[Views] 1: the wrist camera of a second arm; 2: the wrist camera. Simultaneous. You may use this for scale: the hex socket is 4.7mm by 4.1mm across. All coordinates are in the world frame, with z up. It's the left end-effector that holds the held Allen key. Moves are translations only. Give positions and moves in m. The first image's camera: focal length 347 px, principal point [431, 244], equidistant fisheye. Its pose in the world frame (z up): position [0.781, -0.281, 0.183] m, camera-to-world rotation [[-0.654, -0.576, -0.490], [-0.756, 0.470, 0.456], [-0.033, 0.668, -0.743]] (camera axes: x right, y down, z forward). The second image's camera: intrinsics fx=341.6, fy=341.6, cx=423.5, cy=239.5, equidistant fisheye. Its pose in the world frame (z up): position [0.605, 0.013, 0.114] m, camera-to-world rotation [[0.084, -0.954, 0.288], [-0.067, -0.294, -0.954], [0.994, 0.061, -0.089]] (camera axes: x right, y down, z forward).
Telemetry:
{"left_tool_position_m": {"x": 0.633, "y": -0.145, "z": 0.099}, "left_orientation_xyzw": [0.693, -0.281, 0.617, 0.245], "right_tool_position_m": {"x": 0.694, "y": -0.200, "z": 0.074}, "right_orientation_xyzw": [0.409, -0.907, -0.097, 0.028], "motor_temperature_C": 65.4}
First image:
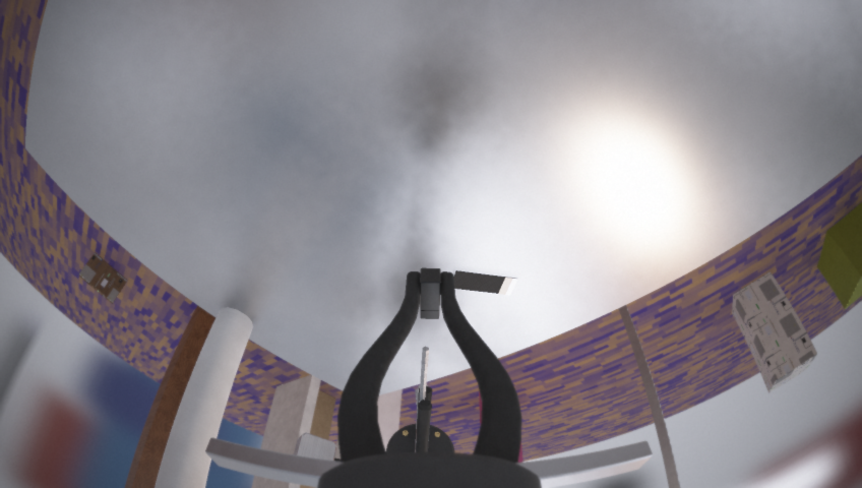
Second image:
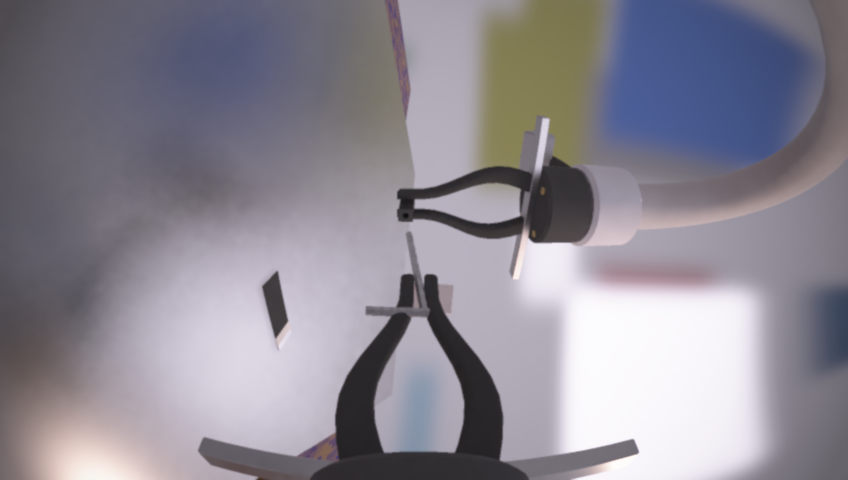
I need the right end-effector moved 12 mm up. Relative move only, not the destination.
{"x": 0.000, "y": 0.000, "z": 0.012}
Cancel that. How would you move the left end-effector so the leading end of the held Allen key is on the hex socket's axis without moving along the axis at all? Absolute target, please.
{"x": 0.632, "y": -0.146, "z": 0.095}
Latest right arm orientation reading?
[0.409, -0.907, -0.097, 0.028]
